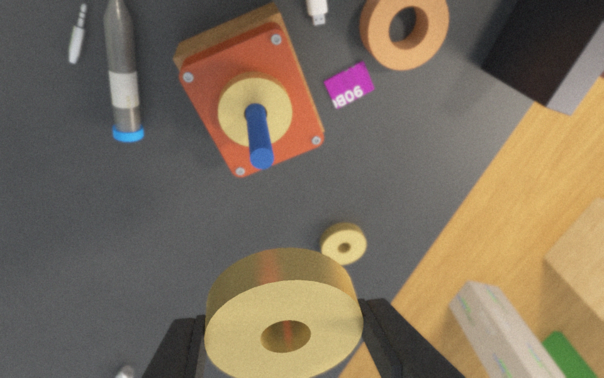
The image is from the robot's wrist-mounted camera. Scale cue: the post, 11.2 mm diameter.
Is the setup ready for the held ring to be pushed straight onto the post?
Yes. It's lined up and straight, so guide it straight on.
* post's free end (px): (262, 158)
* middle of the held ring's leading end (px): (281, 302)
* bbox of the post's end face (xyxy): [250, 148, 274, 169]
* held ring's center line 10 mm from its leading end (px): (285, 331)
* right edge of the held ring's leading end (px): (352, 290)
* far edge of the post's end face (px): (263, 169)
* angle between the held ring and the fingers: 19 degrees
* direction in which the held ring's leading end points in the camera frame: [-0.14, -0.55, 0.82]
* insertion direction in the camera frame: [-0.15, -0.55, 0.82]
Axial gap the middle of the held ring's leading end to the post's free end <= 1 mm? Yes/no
no
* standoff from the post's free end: 86.2 mm
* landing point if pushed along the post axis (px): (261, 157)
